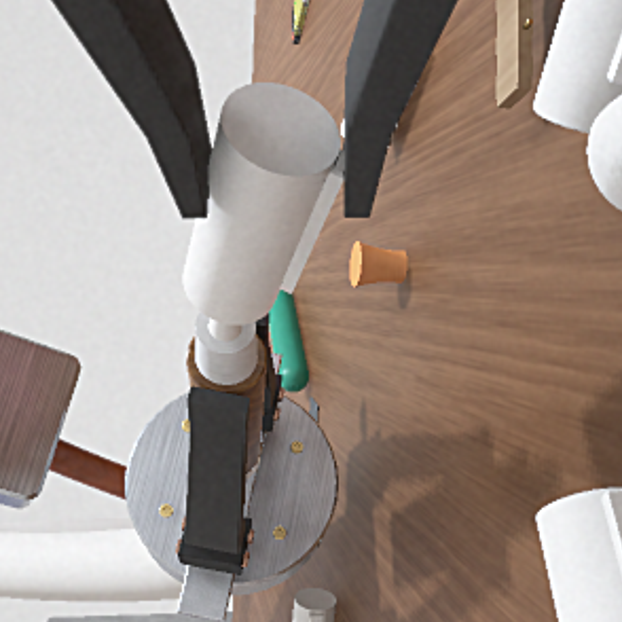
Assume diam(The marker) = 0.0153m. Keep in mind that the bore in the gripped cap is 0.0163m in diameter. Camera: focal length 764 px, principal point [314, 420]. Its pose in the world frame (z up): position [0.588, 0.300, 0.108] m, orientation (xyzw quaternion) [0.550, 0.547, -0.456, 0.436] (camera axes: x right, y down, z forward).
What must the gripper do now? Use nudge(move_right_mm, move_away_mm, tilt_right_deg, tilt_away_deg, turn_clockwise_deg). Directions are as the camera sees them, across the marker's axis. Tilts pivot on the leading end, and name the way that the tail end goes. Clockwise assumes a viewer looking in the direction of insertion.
nudge(-1.3, 2.9, -12, -4, 0)
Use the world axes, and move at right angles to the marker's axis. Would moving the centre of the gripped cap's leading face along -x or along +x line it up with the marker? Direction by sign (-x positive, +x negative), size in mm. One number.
3
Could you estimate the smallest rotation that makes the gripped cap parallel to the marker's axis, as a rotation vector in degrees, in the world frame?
[11, 4, -4]
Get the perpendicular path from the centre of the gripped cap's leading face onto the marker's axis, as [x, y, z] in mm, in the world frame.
[-2.6, -1.1, 1.3]
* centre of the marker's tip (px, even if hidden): [224, 303]
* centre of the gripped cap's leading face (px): [230, 285]
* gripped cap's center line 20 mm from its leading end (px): [251, 220]
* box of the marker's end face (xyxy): [214, 293, 235, 312]
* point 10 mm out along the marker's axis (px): [223, 278]
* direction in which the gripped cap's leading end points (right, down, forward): [-0.28, 0.42, 0.86]
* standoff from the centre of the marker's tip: 12 mm
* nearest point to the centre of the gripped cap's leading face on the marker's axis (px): [223, 273]
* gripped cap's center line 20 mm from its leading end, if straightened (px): [228, 225]
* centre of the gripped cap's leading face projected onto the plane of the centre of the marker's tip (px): [230, 314]
